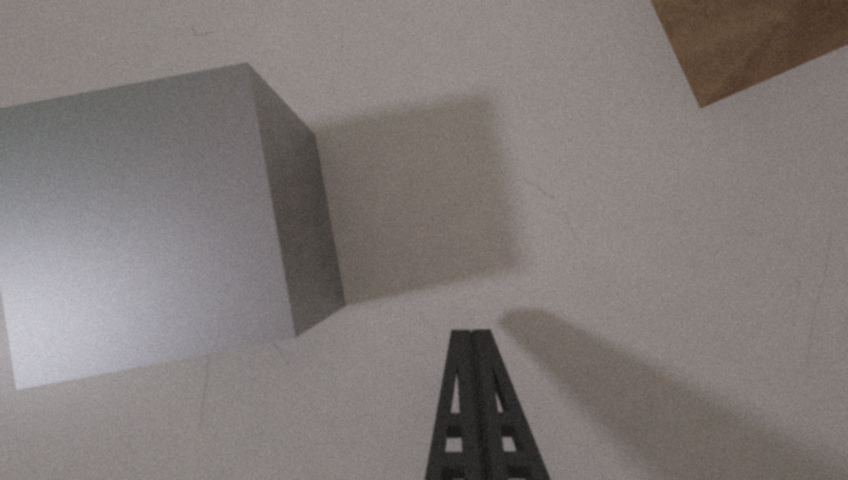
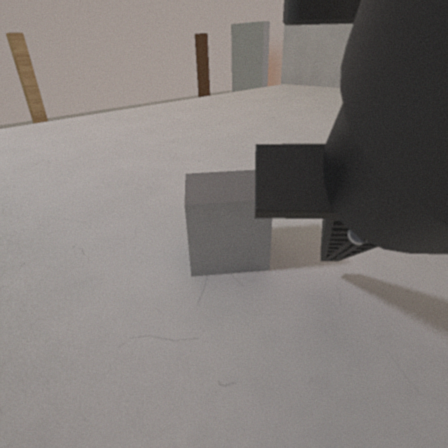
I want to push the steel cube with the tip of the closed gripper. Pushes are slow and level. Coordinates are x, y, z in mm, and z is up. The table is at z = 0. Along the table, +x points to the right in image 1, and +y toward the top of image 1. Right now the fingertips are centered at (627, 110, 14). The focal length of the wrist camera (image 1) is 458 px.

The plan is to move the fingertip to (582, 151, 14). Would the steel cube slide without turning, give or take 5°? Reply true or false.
false

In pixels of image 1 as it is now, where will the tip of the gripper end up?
(284, 161)

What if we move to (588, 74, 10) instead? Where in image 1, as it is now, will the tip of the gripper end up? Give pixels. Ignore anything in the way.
(312, 475)

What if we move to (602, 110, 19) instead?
(364, 338)
